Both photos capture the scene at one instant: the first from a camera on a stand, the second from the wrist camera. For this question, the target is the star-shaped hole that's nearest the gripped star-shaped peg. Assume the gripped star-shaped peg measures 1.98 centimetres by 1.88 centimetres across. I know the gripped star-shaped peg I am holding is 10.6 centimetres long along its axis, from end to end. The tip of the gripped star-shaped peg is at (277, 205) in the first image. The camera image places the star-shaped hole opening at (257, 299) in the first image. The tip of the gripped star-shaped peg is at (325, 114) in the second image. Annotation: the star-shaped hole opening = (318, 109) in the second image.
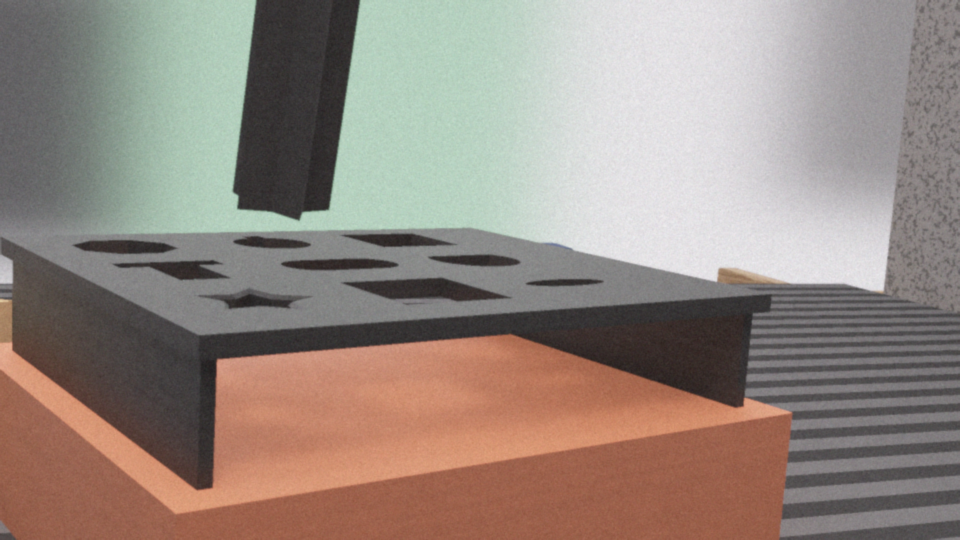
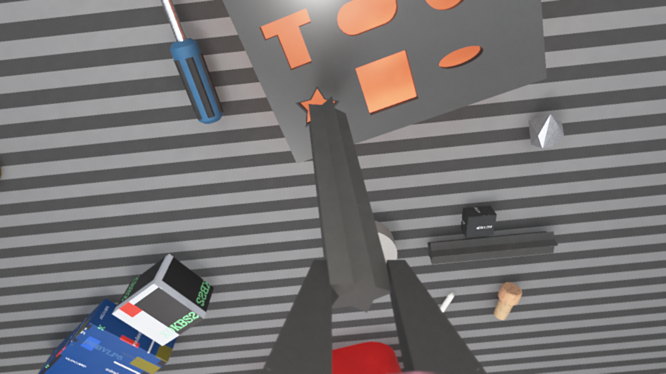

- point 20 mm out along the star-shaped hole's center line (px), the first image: (261, 198)
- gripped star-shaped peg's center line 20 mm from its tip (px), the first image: (290, 106)
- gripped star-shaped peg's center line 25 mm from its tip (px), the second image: (330, 141)
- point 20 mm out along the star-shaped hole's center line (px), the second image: (318, 121)
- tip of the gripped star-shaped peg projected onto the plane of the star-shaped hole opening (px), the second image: (324, 102)
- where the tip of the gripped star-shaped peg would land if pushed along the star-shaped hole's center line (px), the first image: (273, 296)
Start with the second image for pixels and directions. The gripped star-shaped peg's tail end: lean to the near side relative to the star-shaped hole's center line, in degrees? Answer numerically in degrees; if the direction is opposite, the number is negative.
-10
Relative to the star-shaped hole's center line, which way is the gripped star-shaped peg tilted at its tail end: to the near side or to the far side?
far side
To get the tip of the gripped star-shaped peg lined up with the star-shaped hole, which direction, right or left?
left
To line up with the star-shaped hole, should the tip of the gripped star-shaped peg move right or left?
left
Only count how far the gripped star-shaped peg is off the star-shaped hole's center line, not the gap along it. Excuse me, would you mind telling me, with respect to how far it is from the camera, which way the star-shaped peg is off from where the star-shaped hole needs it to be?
Too near the camera
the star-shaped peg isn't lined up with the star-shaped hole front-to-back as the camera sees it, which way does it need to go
back, away from the camera
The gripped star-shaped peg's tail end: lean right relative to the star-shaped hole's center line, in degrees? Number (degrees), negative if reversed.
+4
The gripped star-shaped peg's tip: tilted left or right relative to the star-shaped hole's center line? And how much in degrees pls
left, 4°
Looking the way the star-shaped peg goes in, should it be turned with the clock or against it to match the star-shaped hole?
Against it
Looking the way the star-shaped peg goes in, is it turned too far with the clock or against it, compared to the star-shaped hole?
With it
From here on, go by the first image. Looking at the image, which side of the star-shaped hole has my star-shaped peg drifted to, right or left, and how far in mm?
Right, 3.2 mm
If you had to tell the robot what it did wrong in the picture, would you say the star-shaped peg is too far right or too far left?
I'd say it's too far right.
